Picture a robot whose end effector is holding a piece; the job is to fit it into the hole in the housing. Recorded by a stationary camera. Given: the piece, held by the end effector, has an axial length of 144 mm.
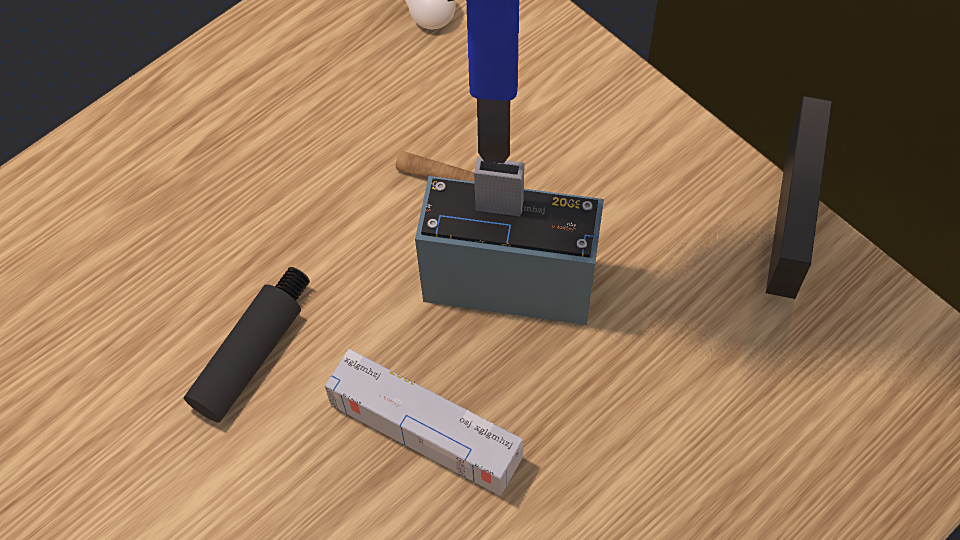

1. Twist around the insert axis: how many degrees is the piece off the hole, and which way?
3.4°, counterclockwise

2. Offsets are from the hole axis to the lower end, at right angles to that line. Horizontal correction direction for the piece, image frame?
right

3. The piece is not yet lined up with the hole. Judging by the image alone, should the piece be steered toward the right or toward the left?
Toward the right

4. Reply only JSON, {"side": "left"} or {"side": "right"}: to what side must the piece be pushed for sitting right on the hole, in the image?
{"side": "right"}

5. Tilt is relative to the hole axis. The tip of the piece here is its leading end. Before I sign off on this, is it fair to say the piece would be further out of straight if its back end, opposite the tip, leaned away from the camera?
Yes

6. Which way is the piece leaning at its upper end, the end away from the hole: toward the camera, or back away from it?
Back away from it
